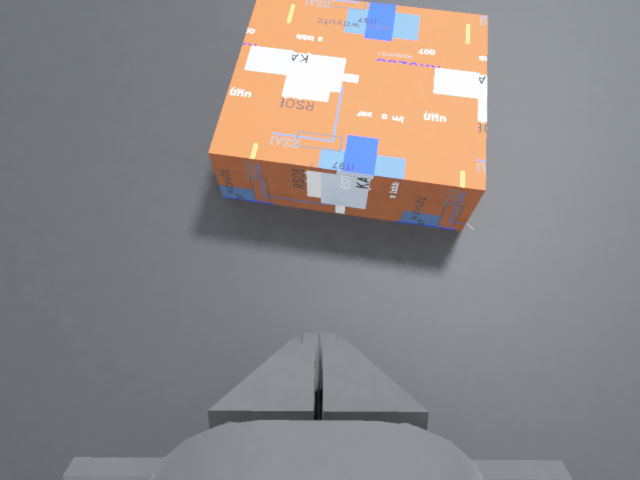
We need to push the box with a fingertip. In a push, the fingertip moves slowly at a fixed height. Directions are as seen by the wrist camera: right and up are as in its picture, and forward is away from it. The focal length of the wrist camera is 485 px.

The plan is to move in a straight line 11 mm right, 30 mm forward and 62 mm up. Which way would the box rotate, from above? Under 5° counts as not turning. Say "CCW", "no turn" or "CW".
no turn
